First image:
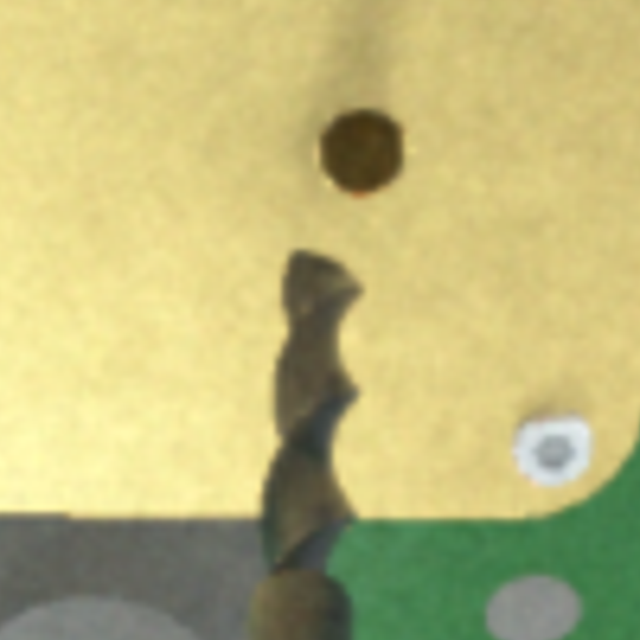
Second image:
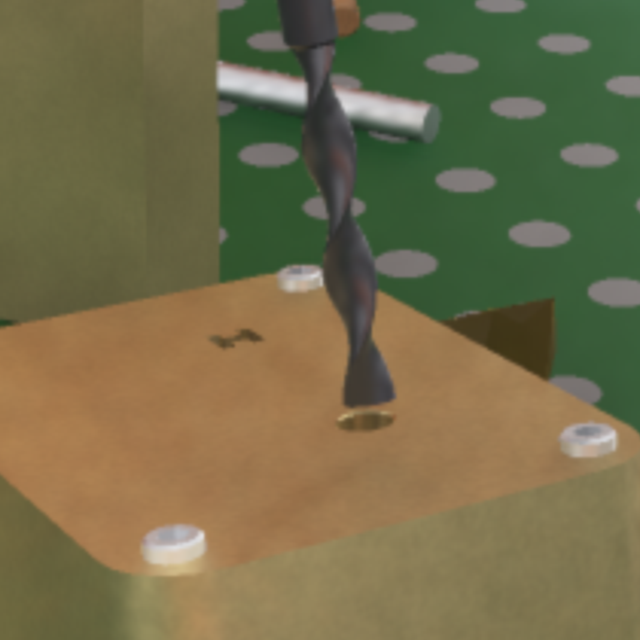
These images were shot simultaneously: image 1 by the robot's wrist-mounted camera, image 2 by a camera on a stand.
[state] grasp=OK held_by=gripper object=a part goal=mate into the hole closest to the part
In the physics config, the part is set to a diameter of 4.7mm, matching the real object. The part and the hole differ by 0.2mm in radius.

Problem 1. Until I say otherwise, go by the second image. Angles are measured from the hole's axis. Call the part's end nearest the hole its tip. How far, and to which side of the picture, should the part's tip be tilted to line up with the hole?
5.2° to the left
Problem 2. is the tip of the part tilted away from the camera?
yes
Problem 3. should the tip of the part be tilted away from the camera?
no
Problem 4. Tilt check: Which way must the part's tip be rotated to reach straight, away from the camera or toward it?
The tip must be rotated 3.1° toward the camera.
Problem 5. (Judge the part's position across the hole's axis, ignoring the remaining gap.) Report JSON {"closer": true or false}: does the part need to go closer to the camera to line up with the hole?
{"closer": false}
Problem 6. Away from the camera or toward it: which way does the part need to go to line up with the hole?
away
